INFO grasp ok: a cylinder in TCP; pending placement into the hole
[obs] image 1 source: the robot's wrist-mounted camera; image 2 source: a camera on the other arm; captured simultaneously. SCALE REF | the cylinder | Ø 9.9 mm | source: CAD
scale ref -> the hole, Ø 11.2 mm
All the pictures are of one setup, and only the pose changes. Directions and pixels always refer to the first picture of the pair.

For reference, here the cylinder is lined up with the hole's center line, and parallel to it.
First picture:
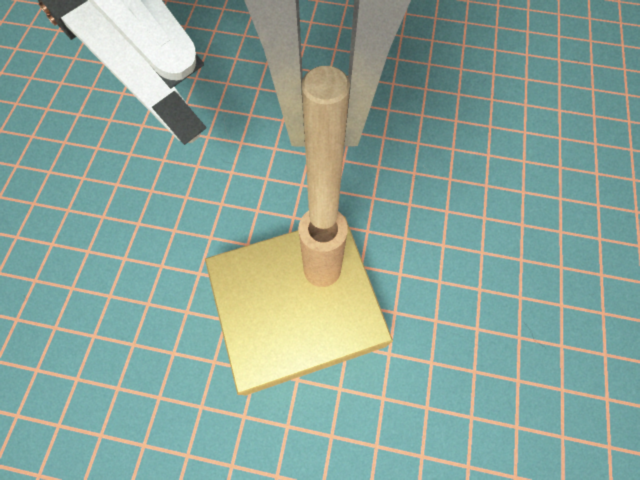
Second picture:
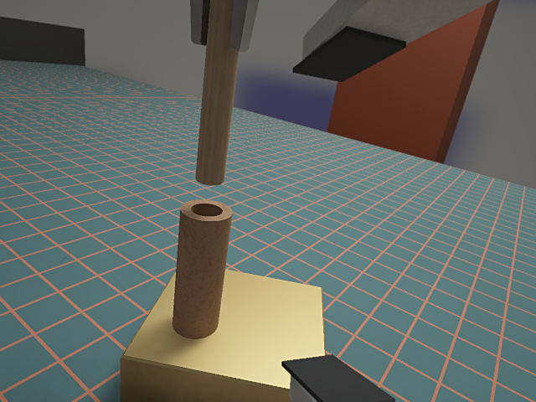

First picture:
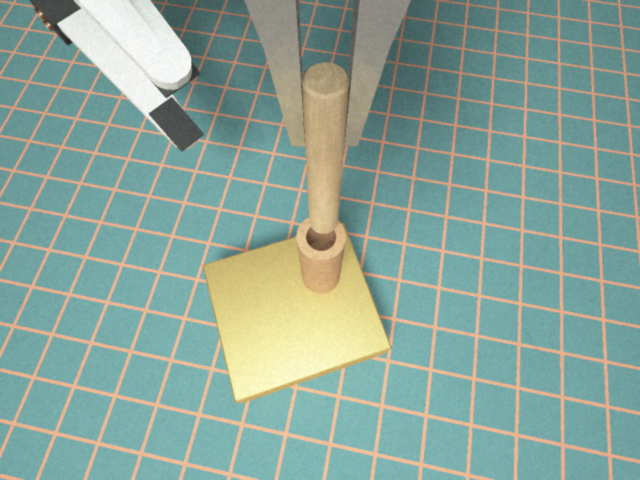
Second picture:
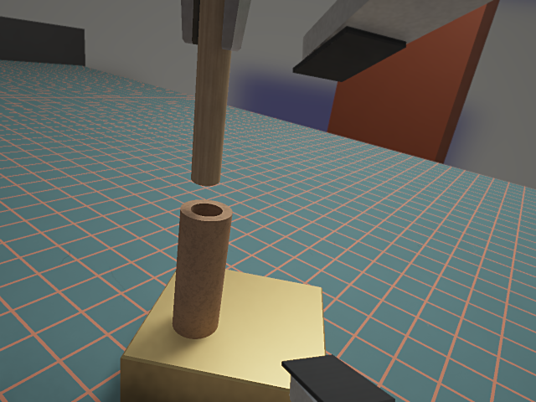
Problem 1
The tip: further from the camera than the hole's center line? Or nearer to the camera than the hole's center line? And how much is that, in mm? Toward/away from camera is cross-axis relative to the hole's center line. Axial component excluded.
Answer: Further, 1 mm
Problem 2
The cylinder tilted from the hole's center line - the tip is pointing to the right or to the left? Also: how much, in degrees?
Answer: 0 degrees
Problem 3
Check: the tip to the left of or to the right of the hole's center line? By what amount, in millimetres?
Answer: Right, 1 mm
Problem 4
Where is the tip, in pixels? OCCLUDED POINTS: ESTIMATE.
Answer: x=323, y=221

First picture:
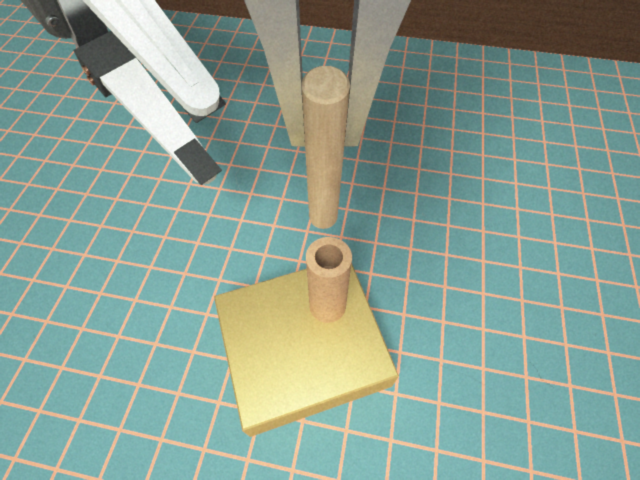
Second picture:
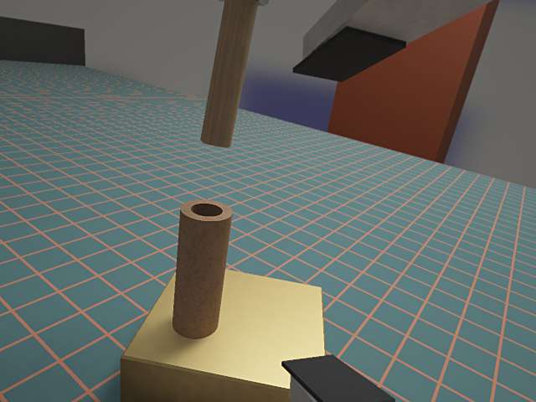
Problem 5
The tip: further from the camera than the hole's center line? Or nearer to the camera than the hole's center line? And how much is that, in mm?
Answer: Further, 2 mm
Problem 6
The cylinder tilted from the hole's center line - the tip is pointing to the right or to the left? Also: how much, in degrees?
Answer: Left, 1 degree
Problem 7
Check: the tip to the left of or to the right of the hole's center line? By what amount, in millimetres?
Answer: Left, 2 mm
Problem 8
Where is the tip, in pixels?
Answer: x=323, y=216

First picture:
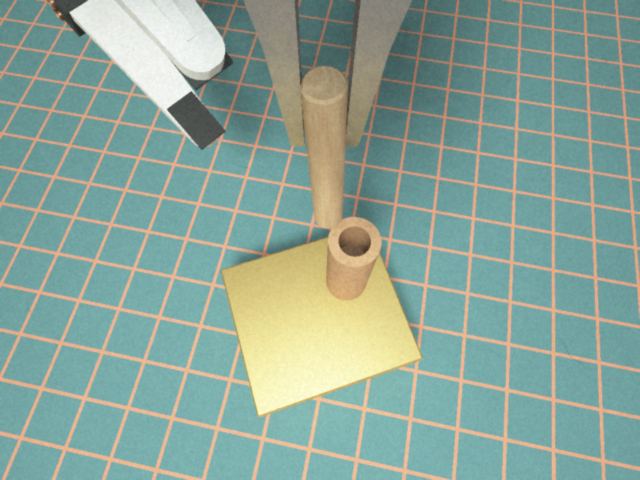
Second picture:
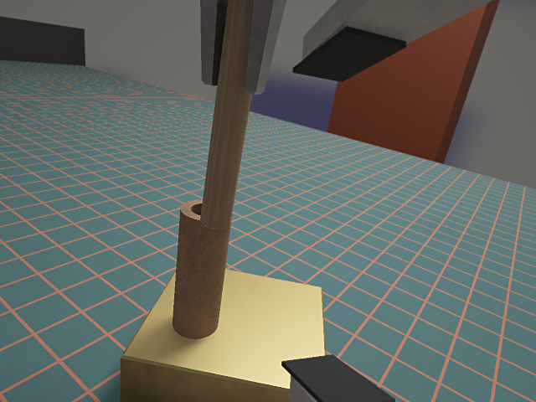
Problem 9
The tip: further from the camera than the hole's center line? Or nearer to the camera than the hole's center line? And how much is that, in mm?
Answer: Further, 8 mm
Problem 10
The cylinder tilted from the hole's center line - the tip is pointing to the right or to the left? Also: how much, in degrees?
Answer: Right, 2 degrees
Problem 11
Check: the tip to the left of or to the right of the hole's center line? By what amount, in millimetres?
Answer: Left, 10 mm
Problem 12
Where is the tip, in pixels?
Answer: x=328, y=216

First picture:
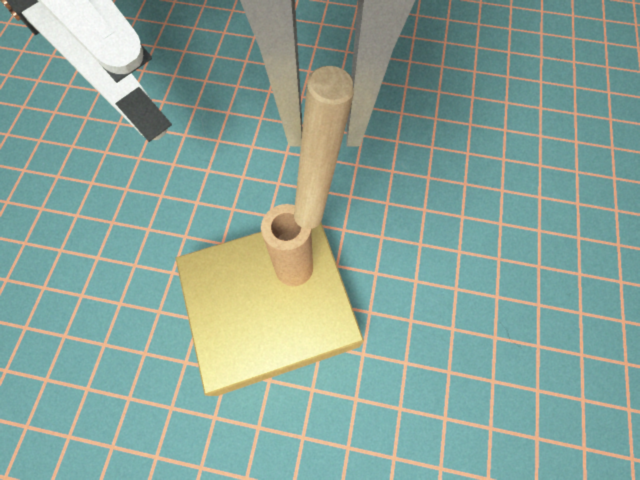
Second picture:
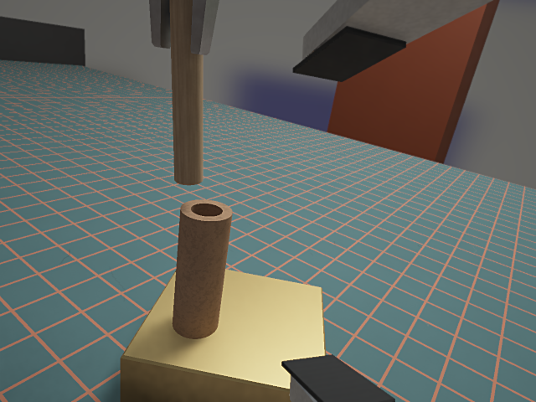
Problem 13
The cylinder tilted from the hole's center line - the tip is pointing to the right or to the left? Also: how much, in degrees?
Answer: Left, 6 degrees
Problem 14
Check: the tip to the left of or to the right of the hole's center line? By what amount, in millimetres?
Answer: Right, 8 mm
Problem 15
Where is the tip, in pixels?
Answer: x=308, y=216

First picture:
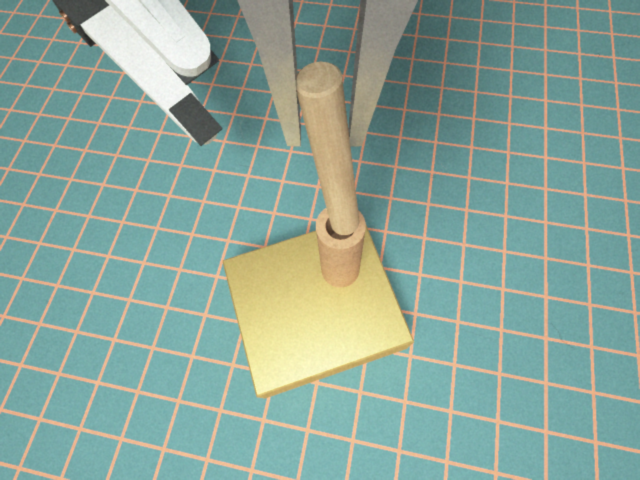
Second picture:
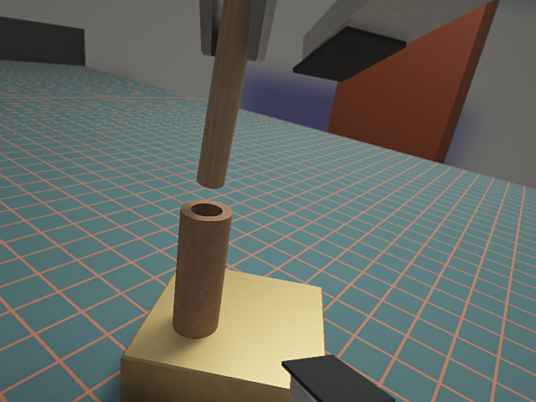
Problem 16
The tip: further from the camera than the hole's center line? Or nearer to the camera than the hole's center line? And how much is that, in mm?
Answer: Nearer, 3 mm
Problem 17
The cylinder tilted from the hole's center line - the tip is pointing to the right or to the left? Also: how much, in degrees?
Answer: Right, 6 degrees
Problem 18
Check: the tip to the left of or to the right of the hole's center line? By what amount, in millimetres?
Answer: Right, 2 mm
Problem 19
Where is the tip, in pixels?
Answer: x=345, y=223
